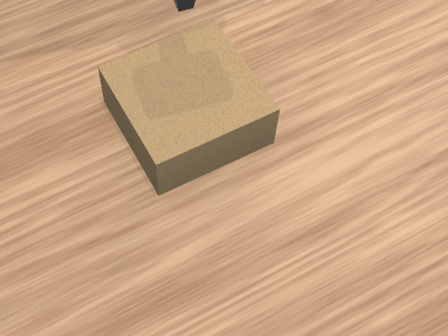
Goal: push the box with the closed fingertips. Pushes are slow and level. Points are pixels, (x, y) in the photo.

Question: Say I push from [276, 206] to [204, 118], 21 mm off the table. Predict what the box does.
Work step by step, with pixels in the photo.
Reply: In the photo, it goes mostly up.
The center of mass is at [187, 105]. Projected to the push's height, it's at [186, 99].
The push's line passes through the center of mass.
Pushing up, through the center of mass, slides it with almost no turn.
Answer: It slides along with almost no turn.
